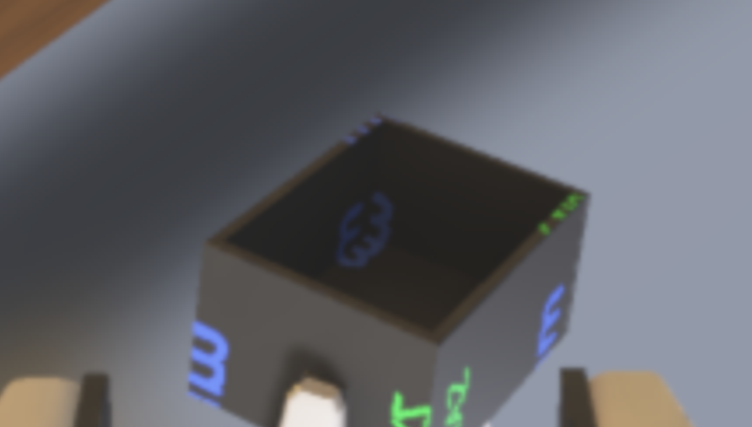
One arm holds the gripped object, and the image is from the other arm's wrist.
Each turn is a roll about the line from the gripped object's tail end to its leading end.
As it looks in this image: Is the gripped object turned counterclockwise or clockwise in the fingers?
Clockwise
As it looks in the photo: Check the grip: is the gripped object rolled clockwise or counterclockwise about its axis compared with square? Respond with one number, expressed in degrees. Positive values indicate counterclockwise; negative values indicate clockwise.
-9
